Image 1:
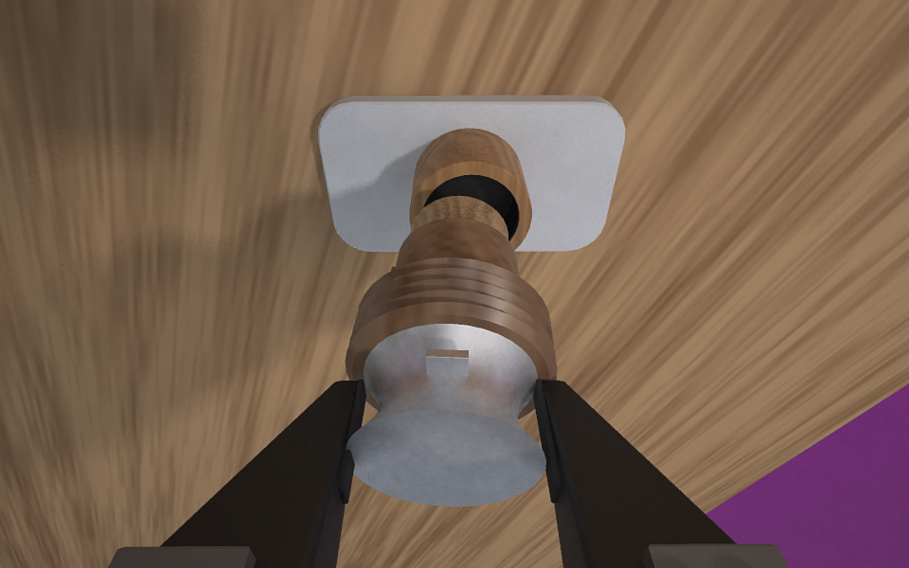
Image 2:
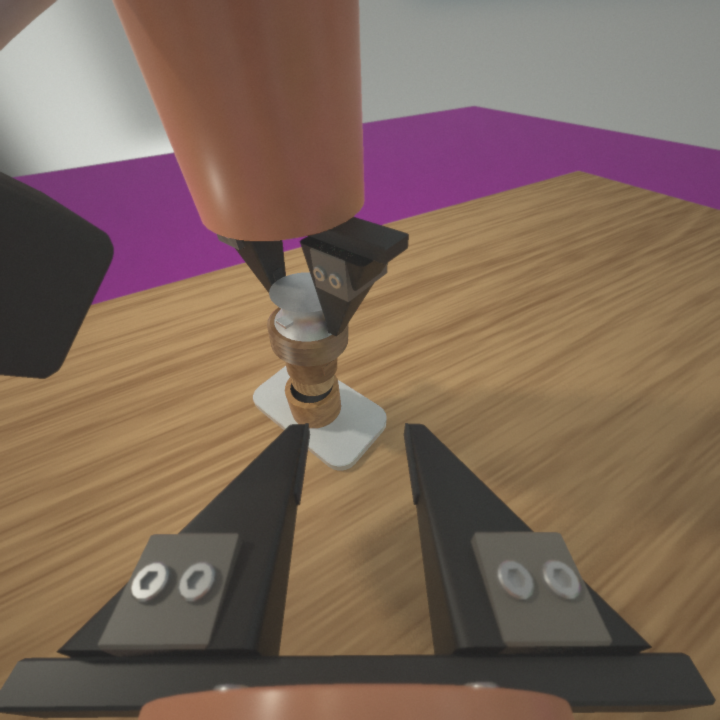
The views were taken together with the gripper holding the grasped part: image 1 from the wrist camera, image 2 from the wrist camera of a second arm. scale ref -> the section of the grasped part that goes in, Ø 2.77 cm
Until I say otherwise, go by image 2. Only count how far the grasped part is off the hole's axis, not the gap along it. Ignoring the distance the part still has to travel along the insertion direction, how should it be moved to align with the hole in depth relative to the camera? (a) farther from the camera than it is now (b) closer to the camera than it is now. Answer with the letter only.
a

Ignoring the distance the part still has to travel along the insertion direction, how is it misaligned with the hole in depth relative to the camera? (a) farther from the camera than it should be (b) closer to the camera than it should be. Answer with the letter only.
b

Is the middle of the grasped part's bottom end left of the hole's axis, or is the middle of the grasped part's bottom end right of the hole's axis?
Right

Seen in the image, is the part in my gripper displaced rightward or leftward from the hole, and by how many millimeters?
Rightward, 2 mm
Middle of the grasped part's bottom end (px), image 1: (459, 235)
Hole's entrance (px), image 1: (470, 219)
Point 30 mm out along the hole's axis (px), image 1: (474, 282)
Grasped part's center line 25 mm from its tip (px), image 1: (455, 296)
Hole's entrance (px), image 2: (311, 385)
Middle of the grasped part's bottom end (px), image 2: (313, 380)
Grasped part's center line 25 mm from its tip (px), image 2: (311, 352)
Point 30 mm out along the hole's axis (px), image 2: (304, 354)
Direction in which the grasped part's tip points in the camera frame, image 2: [-0.05, 0.70, 0.71]
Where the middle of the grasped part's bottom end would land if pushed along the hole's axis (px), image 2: (315, 388)
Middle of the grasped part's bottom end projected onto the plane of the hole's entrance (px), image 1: (458, 219)
